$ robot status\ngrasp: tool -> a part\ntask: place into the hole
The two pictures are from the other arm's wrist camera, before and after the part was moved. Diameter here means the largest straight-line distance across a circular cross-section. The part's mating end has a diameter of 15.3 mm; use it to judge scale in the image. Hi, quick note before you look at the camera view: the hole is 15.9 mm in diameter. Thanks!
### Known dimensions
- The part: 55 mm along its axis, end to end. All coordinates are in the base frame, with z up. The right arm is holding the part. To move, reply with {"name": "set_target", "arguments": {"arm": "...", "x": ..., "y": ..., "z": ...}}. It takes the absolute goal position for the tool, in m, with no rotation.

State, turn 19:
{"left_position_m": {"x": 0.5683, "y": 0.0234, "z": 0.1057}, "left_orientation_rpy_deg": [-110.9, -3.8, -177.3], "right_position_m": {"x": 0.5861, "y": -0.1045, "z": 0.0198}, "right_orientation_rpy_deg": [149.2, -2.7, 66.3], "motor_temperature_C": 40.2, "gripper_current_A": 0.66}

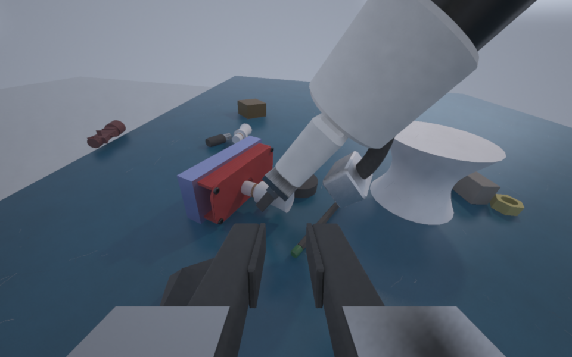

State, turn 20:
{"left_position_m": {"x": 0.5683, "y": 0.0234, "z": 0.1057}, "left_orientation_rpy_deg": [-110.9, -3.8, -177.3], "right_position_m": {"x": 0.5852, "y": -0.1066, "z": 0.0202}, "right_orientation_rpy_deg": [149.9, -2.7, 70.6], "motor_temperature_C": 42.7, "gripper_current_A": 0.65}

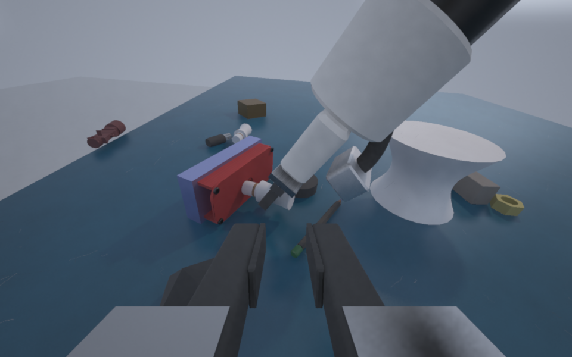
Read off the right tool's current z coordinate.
0.0202
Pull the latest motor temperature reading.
42.7 C
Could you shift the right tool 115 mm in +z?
{"name": "set_target", "arguments": {"arm": "right", "x": 0.5852, "y": -0.1066, "z": 0.1352}}
